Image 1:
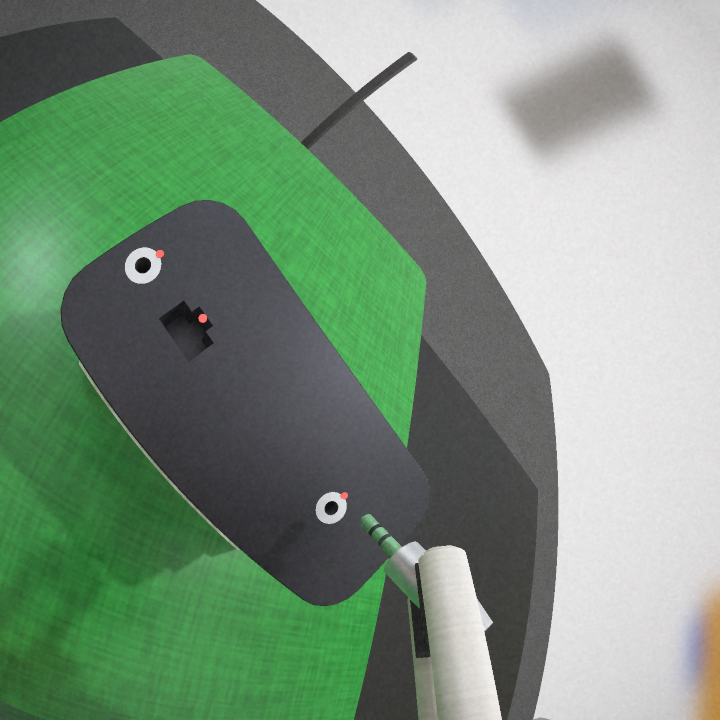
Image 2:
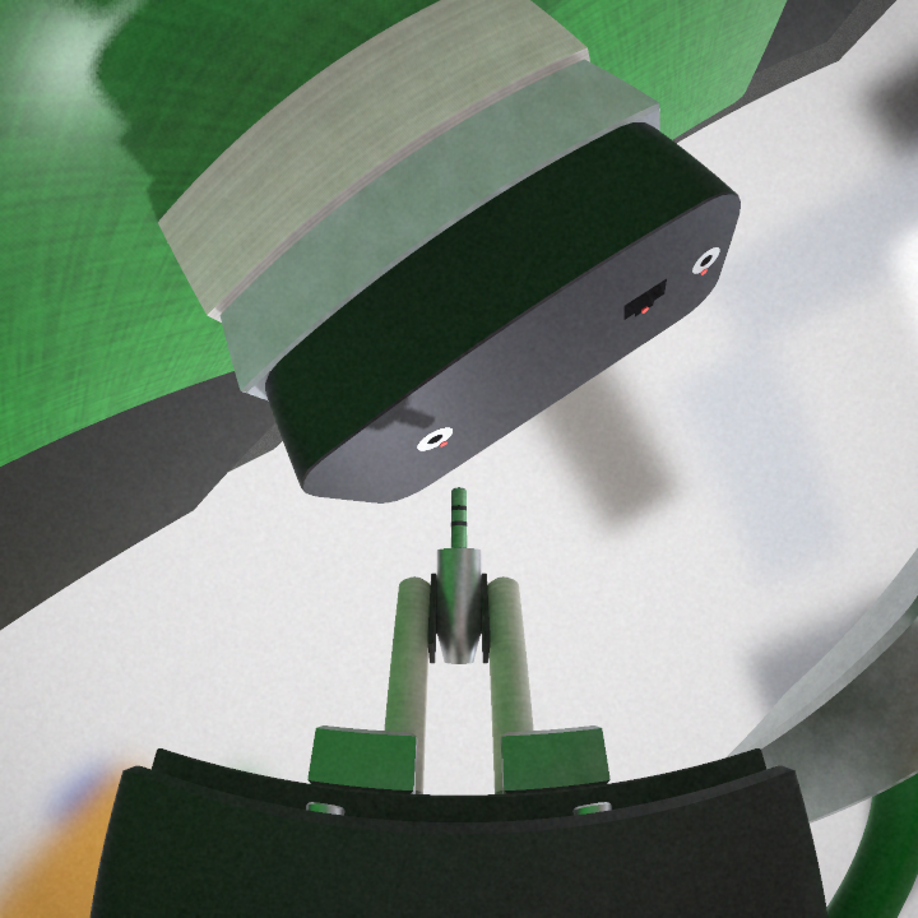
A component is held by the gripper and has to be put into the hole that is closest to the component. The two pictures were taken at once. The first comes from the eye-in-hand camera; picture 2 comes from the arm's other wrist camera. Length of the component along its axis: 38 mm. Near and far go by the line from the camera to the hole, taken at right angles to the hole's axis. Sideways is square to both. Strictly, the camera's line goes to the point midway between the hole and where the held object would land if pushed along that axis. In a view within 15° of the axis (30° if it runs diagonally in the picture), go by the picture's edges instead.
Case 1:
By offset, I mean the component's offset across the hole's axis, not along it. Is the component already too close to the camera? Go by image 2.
No
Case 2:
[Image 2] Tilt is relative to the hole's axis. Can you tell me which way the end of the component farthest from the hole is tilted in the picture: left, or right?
Left
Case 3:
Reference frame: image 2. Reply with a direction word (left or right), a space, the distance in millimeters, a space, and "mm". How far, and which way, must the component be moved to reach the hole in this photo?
right 1 mm
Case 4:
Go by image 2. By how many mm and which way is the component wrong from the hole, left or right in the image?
1 mm left
